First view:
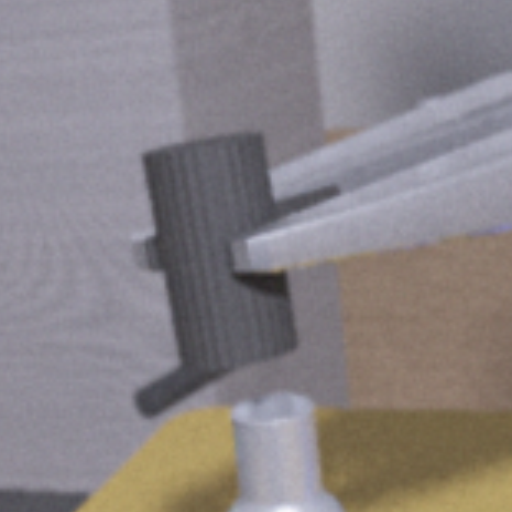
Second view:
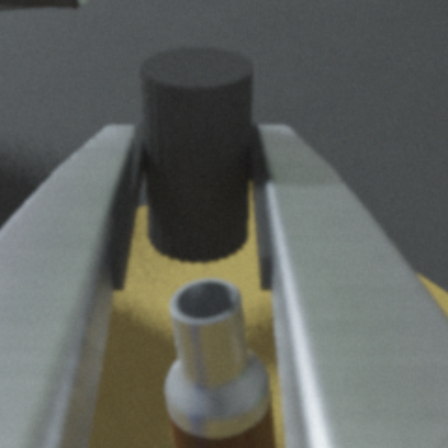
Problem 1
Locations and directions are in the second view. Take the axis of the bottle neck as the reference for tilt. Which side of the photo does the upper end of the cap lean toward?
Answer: The right.
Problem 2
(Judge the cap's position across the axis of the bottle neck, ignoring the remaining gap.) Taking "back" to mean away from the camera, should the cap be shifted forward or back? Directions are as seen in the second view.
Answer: forward
